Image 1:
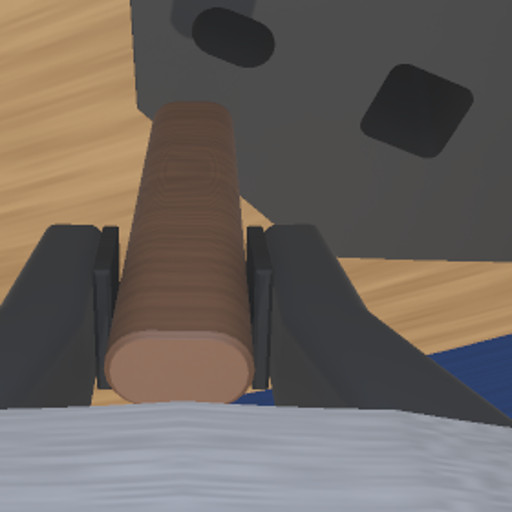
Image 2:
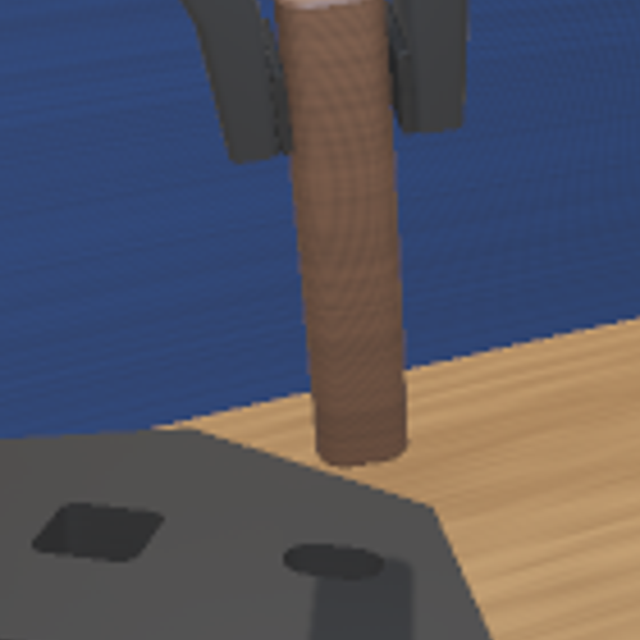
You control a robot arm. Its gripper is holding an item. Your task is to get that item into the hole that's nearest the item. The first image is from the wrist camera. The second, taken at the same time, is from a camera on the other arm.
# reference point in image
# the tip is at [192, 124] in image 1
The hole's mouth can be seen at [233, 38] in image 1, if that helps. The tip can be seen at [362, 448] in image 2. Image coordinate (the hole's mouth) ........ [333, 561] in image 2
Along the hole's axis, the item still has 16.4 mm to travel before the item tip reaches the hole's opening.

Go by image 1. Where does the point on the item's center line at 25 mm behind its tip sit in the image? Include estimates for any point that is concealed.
[190, 164]

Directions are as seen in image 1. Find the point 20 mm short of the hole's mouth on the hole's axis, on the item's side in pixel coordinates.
[224, 86]

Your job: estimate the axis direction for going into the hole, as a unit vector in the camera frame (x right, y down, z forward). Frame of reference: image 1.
[0.14, -0.48, 0.87]

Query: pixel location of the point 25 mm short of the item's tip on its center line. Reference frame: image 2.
[355, 342]

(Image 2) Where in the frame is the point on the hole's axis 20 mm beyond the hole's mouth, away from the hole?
[335, 460]

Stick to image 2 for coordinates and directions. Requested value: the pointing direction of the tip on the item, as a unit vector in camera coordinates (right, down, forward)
[0.14, 0.68, 0.72]

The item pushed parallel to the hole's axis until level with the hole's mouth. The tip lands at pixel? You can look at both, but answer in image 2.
[360, 528]

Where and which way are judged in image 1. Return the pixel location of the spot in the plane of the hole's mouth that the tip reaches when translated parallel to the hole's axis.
[202, 83]

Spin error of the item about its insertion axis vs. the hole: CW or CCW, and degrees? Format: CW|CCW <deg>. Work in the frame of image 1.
CCW 22.1

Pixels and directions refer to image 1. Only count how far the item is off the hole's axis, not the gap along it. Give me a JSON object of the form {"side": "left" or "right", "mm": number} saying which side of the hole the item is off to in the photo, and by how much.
{"side": "left", "mm": 4.7}

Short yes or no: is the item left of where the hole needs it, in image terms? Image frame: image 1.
Yes

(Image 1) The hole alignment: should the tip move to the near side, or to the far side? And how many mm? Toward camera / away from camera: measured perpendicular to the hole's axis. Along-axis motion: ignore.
near side, 13.2 mm

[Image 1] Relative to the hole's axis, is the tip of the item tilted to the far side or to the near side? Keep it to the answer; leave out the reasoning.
far side

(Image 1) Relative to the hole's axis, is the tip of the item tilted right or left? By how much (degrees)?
left, 3.3°

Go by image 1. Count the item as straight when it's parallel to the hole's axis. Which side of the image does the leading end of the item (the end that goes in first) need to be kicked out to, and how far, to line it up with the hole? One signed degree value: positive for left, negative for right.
-3.3°

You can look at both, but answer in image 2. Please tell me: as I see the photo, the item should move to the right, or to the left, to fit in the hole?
To the left

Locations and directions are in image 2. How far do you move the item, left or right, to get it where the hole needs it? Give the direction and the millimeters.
4.9 mm left
